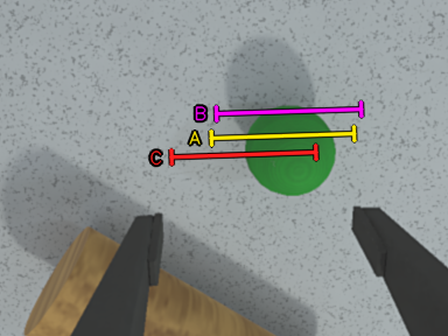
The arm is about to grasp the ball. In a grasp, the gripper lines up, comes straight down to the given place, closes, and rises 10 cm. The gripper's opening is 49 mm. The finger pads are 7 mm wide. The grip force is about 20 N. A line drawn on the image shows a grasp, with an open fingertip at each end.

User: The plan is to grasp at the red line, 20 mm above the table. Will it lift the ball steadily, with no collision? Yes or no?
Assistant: No
